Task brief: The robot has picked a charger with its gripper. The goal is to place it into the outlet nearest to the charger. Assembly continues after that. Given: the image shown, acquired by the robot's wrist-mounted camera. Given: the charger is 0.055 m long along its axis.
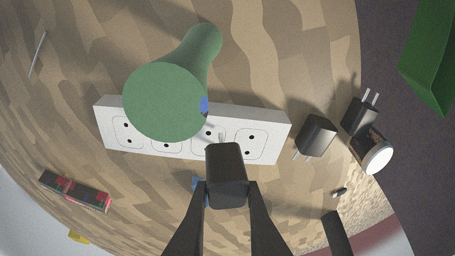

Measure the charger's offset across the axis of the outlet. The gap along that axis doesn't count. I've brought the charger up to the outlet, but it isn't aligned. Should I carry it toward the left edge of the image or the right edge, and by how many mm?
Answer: The left edge, 11.6 mm

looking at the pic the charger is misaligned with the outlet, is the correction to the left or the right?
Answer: to the left

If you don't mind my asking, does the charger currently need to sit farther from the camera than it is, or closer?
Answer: farther

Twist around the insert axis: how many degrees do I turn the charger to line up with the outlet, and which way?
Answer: 8°, clockwise

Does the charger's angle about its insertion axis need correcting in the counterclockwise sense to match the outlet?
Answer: No.

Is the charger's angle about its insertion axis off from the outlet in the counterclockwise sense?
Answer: Yes.

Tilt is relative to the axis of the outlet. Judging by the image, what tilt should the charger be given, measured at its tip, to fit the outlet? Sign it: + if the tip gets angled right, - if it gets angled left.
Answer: 4°
